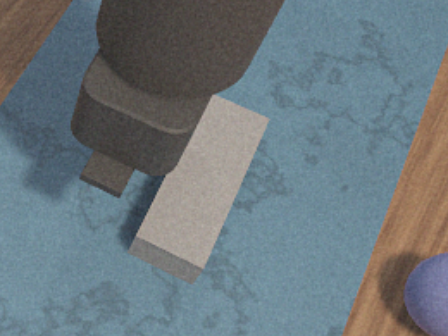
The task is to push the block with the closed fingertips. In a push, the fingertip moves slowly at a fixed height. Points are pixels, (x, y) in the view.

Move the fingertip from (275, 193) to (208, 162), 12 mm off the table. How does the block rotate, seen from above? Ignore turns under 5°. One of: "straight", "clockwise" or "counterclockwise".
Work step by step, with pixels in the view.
In the view, it goes mostly left.
The center of mass is at (200, 184).
The push's line passes above the center of mass.
Pushing left, above the center of mass, turns it counterclockwise.
Answer: counterclockwise
